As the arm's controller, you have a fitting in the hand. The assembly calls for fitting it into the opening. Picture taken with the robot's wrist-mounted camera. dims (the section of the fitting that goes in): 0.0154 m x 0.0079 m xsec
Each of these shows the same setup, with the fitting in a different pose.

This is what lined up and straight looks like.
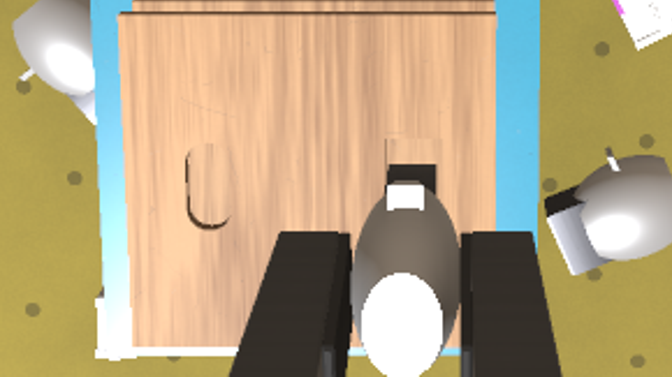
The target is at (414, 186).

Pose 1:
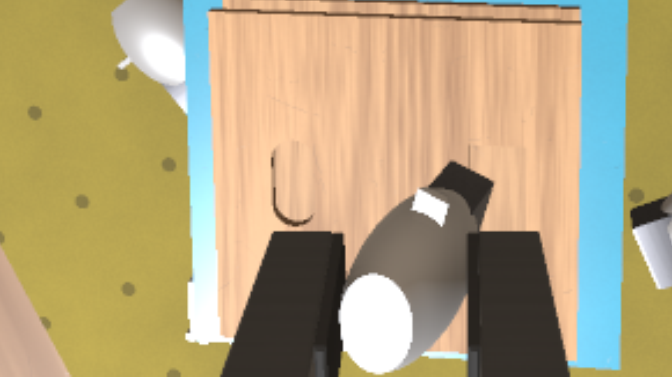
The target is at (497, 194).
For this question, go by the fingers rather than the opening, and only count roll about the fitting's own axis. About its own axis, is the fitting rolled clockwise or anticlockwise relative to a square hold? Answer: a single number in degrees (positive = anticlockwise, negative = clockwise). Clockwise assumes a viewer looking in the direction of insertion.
-16
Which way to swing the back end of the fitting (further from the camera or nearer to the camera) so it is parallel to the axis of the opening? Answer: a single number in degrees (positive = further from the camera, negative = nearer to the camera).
-4
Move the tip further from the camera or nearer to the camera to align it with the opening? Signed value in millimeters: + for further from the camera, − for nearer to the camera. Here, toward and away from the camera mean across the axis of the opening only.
0.3
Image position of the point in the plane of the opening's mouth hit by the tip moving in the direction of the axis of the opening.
(466, 186)

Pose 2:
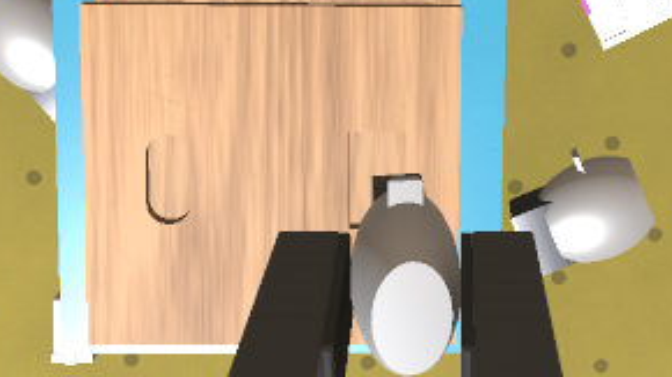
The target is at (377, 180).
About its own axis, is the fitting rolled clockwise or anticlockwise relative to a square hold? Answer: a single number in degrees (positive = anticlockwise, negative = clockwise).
0
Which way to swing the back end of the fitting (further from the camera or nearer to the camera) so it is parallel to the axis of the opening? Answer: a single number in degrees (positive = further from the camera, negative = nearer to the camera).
6
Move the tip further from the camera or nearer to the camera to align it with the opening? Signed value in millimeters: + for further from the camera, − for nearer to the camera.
-3.3
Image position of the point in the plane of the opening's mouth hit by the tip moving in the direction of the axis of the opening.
(397, 201)

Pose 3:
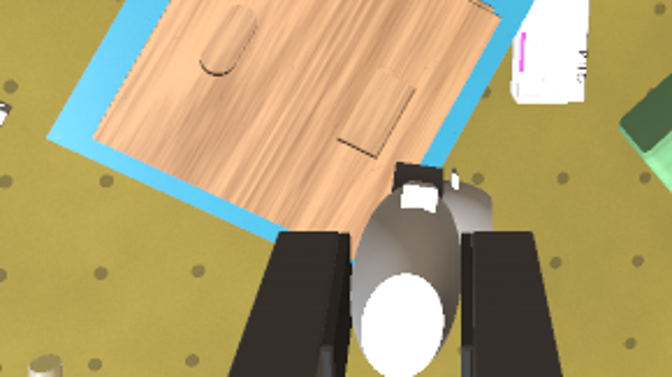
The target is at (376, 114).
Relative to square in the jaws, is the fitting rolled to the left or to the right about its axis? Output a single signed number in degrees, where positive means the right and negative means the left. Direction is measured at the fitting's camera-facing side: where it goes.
9
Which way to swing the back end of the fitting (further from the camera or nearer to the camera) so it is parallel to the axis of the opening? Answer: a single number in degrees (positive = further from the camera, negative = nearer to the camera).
-1
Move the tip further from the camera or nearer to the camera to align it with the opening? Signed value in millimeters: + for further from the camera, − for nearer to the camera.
2.9
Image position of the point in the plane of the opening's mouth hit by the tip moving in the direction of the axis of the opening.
(384, 98)

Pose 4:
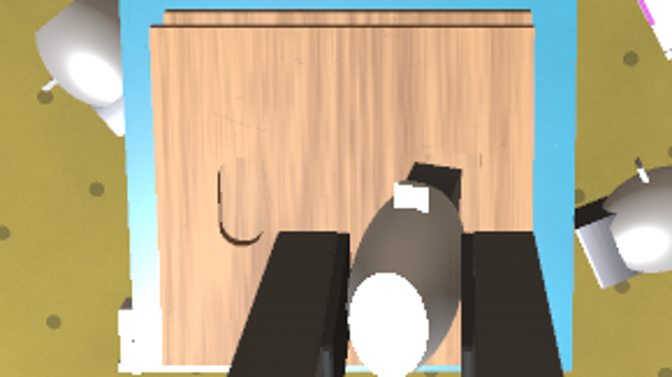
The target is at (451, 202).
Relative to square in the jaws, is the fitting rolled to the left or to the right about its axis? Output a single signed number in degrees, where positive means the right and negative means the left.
3
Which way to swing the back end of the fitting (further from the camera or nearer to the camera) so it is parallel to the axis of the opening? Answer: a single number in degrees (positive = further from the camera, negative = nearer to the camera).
0
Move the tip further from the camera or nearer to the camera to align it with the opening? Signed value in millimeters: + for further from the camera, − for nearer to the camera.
1.1
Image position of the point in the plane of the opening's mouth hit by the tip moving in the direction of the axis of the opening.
(437, 195)

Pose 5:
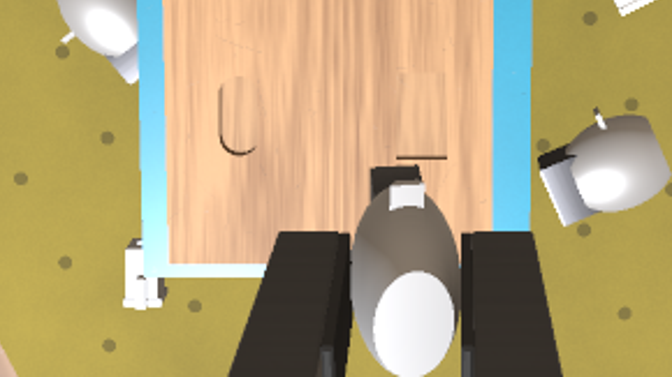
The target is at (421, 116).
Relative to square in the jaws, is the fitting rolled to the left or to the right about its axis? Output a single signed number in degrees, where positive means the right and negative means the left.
1
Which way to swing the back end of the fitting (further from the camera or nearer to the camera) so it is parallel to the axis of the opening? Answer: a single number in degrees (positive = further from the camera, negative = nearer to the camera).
-1
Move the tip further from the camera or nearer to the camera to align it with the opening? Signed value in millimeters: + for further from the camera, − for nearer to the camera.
-4.1
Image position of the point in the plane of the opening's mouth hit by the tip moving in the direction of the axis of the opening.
(403, 135)

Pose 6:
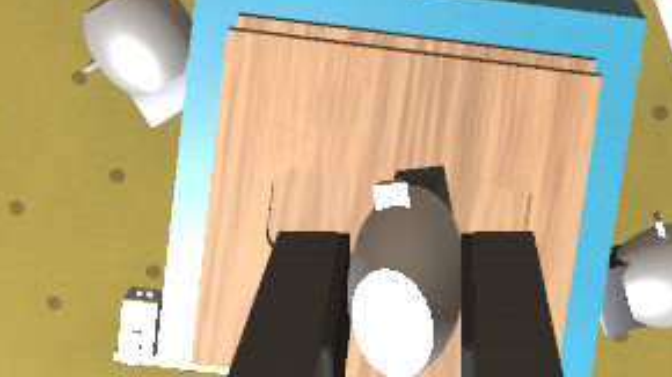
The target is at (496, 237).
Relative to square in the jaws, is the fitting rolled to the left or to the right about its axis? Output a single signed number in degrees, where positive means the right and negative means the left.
-10
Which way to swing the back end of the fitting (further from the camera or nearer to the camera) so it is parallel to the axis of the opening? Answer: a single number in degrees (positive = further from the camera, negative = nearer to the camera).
1
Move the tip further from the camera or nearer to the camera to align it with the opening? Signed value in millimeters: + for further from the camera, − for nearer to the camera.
8.0
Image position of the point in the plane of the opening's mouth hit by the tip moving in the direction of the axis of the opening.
(430, 193)

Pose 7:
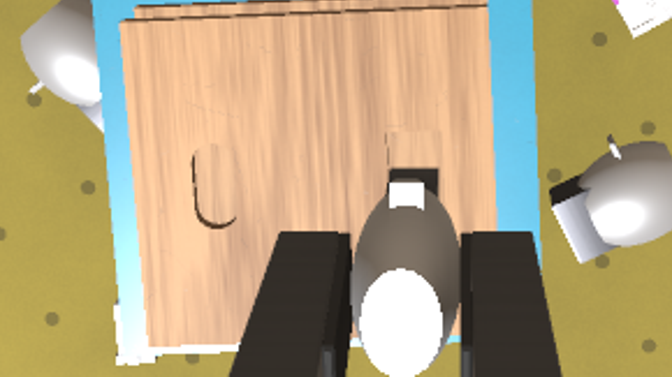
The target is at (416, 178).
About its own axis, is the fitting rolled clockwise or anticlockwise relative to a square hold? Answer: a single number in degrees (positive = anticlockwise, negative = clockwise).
0
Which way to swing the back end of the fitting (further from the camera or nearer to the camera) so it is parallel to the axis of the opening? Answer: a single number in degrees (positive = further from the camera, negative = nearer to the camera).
2
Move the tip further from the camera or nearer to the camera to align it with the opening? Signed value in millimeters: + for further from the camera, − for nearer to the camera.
-0.2
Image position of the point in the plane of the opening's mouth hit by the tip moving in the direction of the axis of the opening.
(417, 179)
